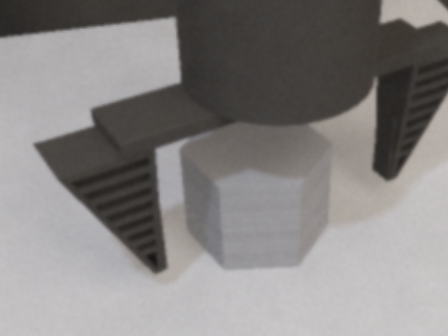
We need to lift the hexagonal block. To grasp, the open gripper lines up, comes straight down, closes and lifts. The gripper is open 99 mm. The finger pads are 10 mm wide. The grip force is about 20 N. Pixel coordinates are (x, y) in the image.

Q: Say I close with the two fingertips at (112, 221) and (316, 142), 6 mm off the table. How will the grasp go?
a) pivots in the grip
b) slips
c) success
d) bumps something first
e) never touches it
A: b
